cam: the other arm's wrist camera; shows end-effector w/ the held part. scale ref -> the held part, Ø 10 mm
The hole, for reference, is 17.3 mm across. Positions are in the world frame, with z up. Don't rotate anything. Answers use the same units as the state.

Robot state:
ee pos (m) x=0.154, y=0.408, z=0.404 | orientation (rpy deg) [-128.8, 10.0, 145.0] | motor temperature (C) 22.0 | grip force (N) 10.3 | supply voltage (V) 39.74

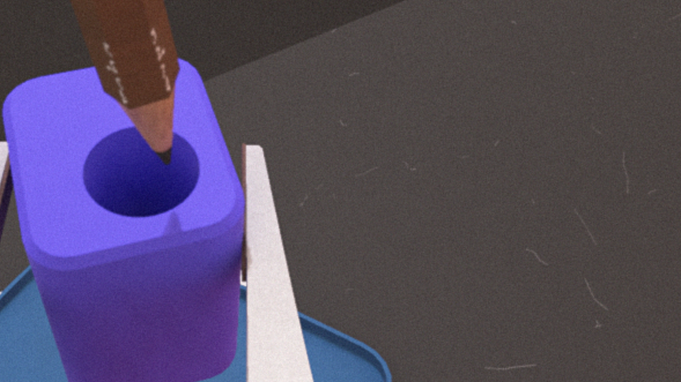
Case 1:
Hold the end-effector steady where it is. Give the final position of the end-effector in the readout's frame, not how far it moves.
x=0.154, y=0.408, z=0.404
